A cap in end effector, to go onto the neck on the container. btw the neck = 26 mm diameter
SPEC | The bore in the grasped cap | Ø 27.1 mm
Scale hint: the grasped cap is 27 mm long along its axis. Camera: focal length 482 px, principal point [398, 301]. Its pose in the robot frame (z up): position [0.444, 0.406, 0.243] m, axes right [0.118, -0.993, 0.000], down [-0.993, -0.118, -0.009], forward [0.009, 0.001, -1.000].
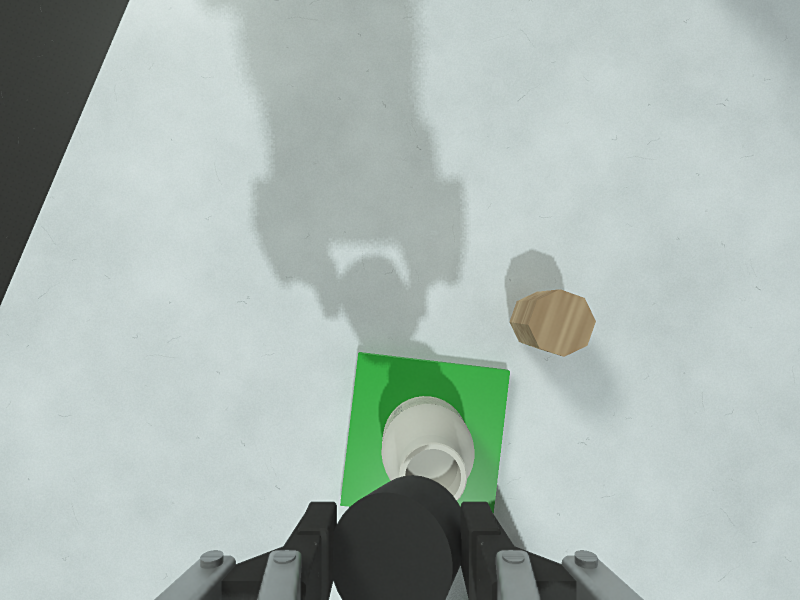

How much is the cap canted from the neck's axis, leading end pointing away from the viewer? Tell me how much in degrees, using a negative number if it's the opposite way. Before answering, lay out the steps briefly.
Leading end at [415, 530]
20 mm back along its center line: [396, 551]
If it were straight, that would be at [417, 566]
The difference has a component of 15.8 px toward the viewer
At about 3.85 px/mm, that's 15.8 / 3.85 = 4.1 mm
Its rear end leans asin(4.1 / 20) = 12° that way, so its leading end points away from the viewer
Answer: +12
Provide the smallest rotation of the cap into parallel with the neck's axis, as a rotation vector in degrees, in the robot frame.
[17, -8, 0]
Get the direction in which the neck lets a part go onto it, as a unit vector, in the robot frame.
[0.00, 0.00, -1.00]
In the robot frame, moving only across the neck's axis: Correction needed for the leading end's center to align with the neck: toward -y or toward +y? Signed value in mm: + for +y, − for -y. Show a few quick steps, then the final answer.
Move to the right ≈ 8.4 mm, along [0.25, -0.97, 0.00]
Move away from the viewer ≈ -1.6 mm, along [-0.97, -0.25, 0.00]
y: 8.4 × -0.97 + -1.6 × -0.25 = -7.7 mm
Answer: -7.7
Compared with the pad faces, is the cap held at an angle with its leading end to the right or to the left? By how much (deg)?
16 deg right
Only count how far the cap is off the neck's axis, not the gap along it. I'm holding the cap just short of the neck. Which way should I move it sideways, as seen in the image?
Right.
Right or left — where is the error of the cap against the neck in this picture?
Left
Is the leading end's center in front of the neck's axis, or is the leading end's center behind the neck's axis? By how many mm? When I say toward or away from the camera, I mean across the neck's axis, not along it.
1.6 mm behind
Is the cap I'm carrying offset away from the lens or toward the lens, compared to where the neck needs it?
It's offset away from the lens.
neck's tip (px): [433, 477]
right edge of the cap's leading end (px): [467, 526]
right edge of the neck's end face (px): [465, 472]
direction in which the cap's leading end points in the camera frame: [0.27, 0.18, 0.95]
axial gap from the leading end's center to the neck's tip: 37.7 mm
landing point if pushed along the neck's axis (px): [411, 484]
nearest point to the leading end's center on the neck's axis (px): [442, 521]
